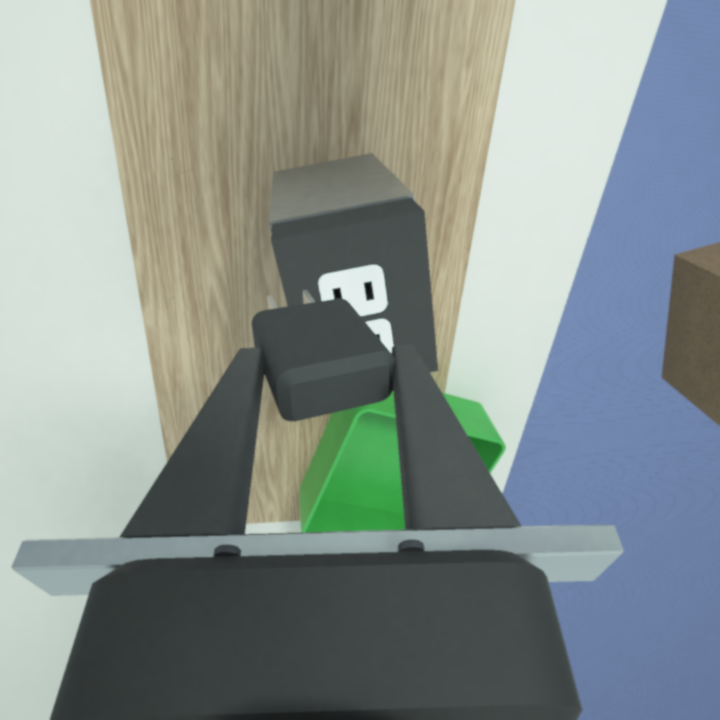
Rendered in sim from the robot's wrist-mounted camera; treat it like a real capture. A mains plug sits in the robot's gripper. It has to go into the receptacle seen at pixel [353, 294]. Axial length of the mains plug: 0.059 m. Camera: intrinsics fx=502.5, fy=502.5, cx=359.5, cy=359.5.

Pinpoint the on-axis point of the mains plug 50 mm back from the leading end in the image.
(330, 373)
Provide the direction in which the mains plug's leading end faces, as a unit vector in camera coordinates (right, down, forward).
[-0.35, -0.49, 0.80]
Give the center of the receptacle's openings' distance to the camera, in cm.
20.4 cm
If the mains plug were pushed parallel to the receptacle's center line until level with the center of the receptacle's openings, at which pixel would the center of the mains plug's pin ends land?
(287, 278)
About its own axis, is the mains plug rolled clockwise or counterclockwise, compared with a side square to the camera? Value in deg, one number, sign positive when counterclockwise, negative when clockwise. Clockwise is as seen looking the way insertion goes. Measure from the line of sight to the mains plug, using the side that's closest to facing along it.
-23
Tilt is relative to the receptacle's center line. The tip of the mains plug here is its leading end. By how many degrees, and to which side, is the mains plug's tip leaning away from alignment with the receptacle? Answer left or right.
13 degrees, left
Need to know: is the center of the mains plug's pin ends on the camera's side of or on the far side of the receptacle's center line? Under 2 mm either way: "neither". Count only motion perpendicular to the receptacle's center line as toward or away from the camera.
Camera's side
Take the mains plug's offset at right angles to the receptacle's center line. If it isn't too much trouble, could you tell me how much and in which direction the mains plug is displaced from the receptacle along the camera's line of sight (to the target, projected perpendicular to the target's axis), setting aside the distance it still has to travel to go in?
11.0 mm toward the camera
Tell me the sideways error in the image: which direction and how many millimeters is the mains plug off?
Left, 24.8 mm
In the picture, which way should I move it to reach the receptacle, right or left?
right
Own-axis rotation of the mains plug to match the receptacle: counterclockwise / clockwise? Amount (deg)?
Counterclockwise, 8°
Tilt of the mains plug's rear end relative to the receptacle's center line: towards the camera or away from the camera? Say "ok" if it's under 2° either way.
Away
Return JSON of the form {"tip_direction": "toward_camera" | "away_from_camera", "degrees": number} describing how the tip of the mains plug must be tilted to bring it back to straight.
{"tip_direction": "away_from_camera", "degrees": 3}
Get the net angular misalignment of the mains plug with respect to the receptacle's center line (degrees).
13°
